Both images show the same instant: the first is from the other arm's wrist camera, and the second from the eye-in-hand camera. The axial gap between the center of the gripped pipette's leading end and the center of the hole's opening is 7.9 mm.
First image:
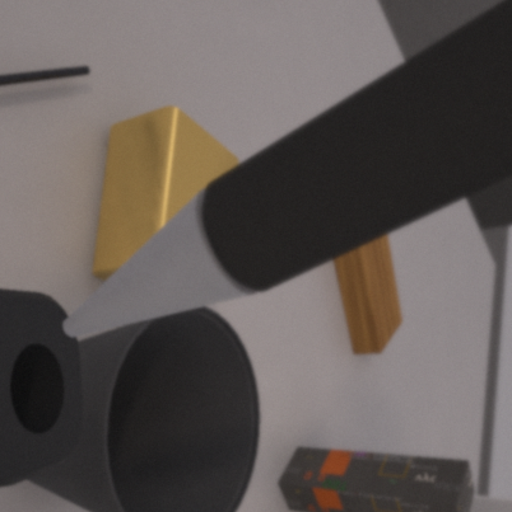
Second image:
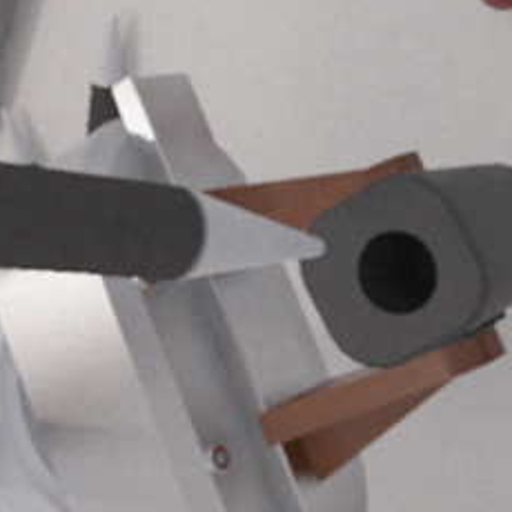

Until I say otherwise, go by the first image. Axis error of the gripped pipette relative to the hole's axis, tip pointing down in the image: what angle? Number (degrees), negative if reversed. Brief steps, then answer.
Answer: Tip at [70, 328]
30 mm back along its center line: [303, 202]
If it were straight, that would be at [342, 311]
The difference has a component of 100.3 px up in the image
At about 11.11 px/mm, that's 100.3 / 11.11 = 9.0 mm
Its rear end leans asin(9.0 / 30) = 17° that way, so its tip points down in the image
So: +17
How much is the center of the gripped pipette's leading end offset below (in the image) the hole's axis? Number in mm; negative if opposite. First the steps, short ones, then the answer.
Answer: Tip at [70, 328], hole at [39, 388]
Gap along the axis ≈ 7.9 mm
Pushed straight in, it lands at [10, 332]
Its miss has a component of 57.8 px up in the image
Scale that way ≈ 8.32 px/mm
Offset = 57.8 / 8.32 = 6.9 mm
So: -6.9
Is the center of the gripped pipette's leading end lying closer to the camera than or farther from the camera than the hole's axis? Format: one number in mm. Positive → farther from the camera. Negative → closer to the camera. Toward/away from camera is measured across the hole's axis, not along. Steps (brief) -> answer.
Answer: The first image: tip at [70, 328], hole at [39, 388]
The second image: tip at [318, 247], hole at [396, 272]
Let g be the gap along the axis, d the offset away from the first image's camera, and s the offset downward in the first image
s ≈ -6.9 mm
In the first image it looks 3.5 mm out along the axis: 0.82 g + 0.56 d + 0.03 s = 3.5
In the second image it looks 8.4 mm out along the axis: 0.38 g - 0.92 d - 0.13 s = 8.4
Solving: g = 7.9 mm, d = -4.9 mm
So: -4.9
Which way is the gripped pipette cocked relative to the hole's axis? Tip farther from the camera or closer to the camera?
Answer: Farther
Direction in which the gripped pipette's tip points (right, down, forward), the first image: [-0.79, 0.30, 0.53]
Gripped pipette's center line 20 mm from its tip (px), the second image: [195, 235]
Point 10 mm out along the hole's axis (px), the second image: [367, 282]
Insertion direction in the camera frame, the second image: [0.48, -0.02, 0.87]
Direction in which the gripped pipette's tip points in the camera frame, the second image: [0.76, 0.13, 0.64]
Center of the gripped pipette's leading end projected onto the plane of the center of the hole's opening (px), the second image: [342, 241]
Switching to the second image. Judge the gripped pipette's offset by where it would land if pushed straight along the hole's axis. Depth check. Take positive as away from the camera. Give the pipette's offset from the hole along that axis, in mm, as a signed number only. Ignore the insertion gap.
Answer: +6.2
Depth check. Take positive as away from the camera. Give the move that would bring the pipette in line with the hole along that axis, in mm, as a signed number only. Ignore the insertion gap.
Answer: -6.2
